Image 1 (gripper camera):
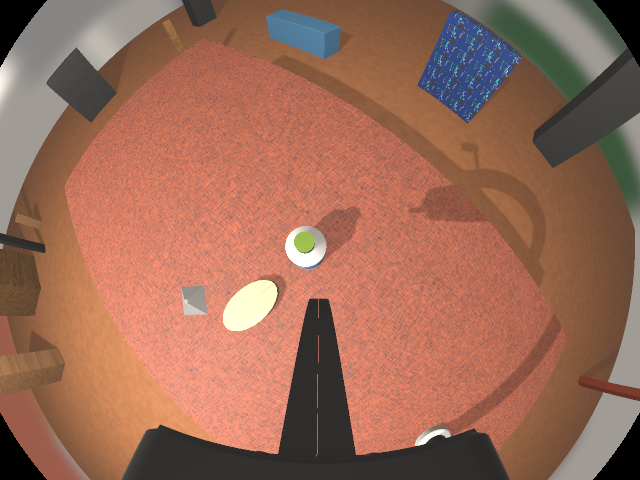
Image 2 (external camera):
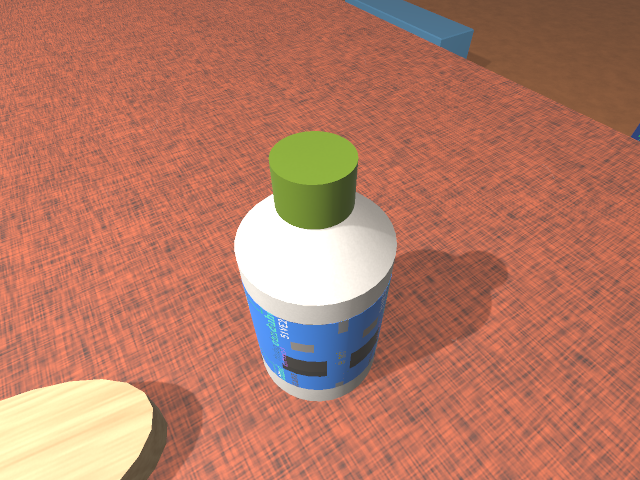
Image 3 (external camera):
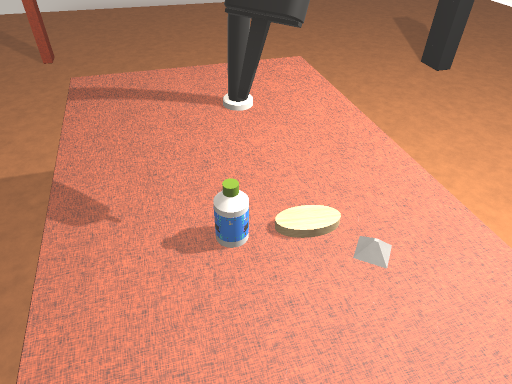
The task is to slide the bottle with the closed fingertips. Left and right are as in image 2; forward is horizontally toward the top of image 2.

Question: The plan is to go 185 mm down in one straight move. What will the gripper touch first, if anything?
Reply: Nothing
